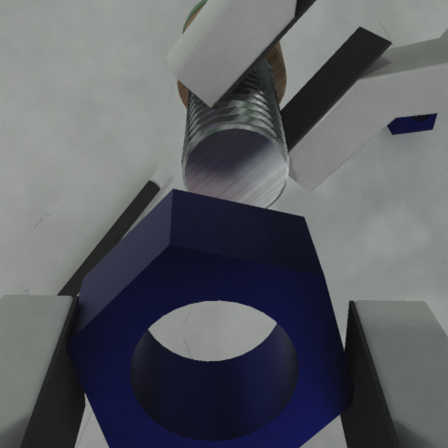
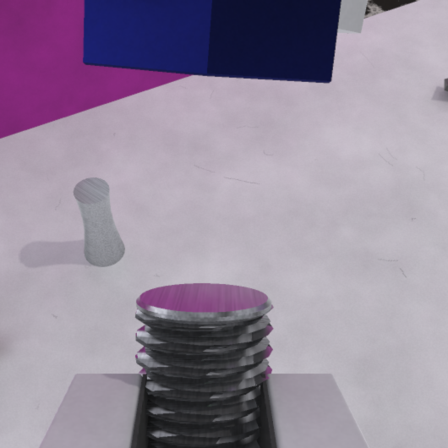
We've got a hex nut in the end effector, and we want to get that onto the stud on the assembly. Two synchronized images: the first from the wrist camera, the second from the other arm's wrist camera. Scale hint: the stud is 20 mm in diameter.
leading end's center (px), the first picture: (211, 301)
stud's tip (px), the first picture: (235, 174)
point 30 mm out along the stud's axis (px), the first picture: (239, 275)
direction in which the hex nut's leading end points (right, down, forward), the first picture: [-0.04, -0.37, 0.93]
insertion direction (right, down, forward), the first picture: [0.00, -0.49, 0.87]
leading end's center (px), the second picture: (207, 72)
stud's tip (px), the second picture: (203, 296)
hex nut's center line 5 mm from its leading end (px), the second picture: (210, 35)
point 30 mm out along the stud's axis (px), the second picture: (205, 78)
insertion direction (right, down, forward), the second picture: [-0.01, 0.99, 0.17]
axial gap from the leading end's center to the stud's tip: 3.13 cm
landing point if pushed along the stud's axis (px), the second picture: (206, 288)
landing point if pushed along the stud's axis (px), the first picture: (213, 191)
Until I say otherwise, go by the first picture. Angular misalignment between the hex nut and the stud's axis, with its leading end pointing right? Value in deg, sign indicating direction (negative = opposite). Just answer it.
-2
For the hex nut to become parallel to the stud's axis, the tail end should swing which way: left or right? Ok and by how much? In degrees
2° left
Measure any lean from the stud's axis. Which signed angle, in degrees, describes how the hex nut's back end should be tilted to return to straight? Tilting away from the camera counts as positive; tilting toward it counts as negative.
+8°
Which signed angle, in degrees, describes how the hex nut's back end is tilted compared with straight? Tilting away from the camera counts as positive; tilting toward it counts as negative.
-8°
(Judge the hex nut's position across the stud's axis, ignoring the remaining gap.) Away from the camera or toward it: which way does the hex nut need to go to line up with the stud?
toward
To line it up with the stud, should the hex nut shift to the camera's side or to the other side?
the camera's side
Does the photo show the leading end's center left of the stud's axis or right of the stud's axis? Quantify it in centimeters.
0.40 cm left
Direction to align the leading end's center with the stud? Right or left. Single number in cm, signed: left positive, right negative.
-0.40
